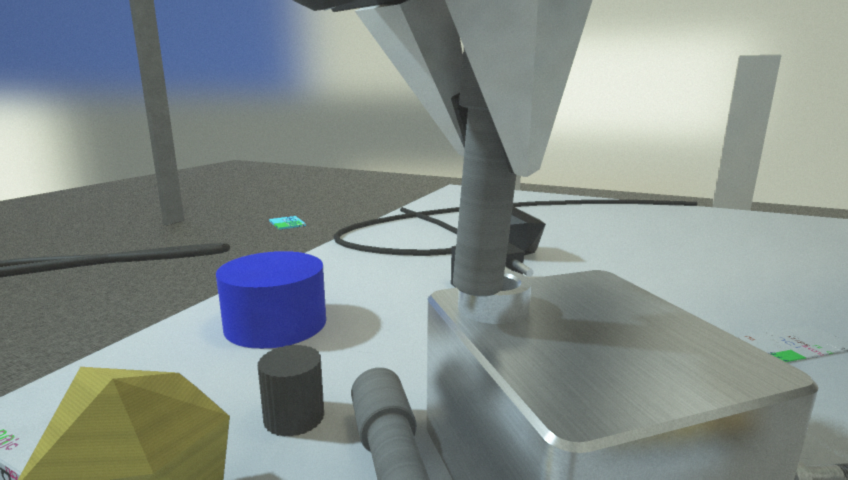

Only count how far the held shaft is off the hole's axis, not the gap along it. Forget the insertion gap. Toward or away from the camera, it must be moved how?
Away from the camera
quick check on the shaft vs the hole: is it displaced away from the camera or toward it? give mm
toward the camera, 10.8 mm
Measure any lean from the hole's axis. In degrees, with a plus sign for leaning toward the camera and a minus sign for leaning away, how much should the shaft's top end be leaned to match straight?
-2°
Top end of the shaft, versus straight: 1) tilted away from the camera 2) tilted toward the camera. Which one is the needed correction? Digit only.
1
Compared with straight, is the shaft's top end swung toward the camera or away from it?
The top end is swung toward the camera.
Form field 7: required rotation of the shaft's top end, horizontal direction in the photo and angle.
Left, 3°
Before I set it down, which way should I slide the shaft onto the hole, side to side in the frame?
Right
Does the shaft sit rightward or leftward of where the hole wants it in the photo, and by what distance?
Leftward, 5.1 mm
